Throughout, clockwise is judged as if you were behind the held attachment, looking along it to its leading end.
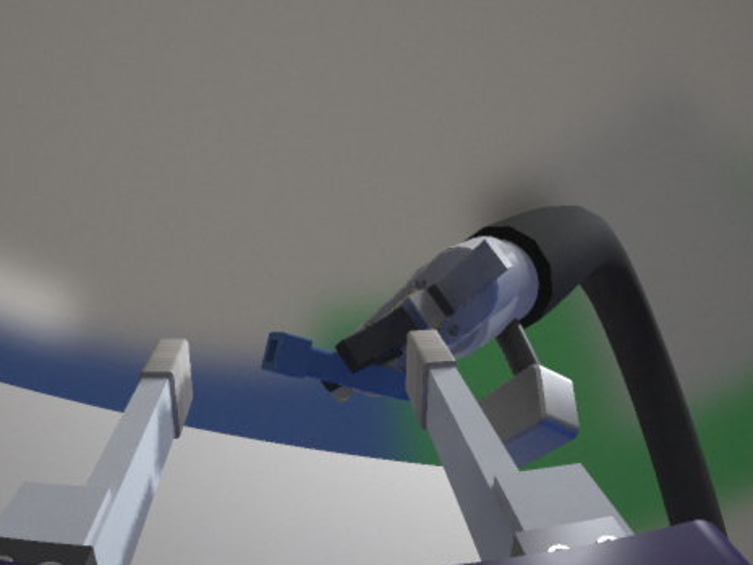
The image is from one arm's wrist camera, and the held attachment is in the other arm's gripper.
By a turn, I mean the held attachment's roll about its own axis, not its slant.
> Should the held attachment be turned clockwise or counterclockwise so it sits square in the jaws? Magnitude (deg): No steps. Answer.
clockwise, 31°
